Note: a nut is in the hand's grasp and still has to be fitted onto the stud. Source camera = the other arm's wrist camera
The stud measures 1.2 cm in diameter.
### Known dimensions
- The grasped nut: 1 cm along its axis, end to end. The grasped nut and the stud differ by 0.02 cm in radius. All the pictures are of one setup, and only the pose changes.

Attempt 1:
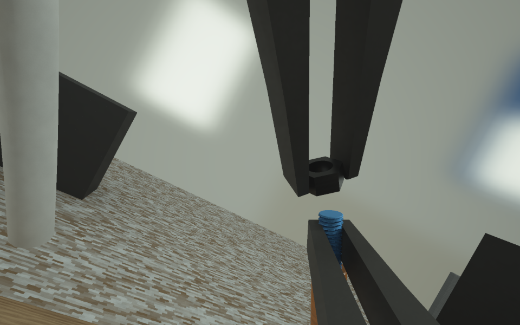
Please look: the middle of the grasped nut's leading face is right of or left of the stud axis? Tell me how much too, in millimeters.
left, 5 mm
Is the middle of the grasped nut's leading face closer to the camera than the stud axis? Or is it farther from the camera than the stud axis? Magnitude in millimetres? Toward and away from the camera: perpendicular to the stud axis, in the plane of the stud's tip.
farther, 4 mm
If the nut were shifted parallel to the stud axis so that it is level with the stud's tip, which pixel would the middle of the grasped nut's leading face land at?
[321, 210]

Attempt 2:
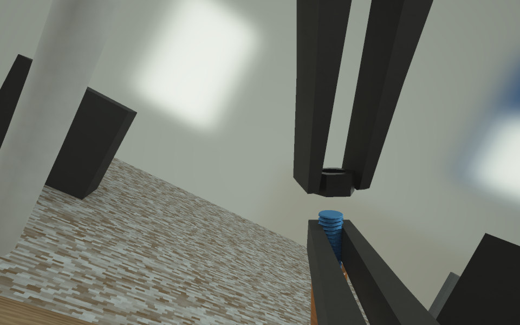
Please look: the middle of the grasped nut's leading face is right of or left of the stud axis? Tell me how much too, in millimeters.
0 mm
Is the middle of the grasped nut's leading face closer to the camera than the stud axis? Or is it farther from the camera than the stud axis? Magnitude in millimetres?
0 mm
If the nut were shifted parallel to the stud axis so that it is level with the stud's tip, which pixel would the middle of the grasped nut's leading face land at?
[330, 213]

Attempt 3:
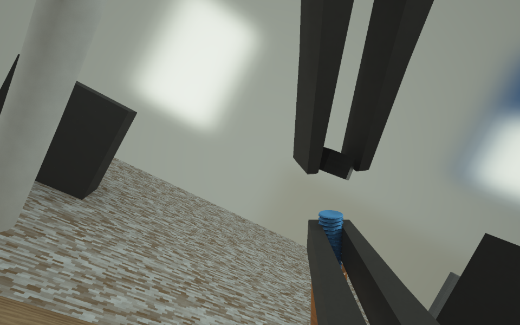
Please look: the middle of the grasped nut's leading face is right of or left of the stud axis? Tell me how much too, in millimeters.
left, 2 mm
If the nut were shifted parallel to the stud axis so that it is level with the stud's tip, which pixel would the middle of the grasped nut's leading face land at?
[326, 213]

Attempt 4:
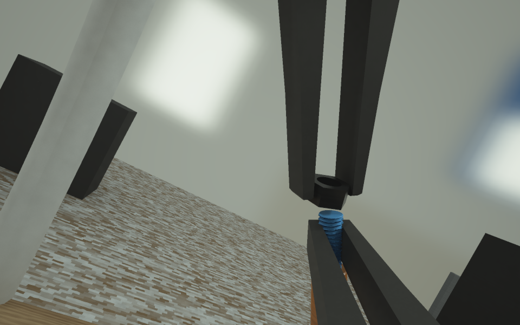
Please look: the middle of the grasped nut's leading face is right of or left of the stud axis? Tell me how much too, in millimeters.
left, 3 mm
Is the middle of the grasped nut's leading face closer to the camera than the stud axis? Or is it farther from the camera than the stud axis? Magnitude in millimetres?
farther, 6 mm
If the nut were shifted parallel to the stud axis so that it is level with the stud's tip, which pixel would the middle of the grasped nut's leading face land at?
[324, 209]
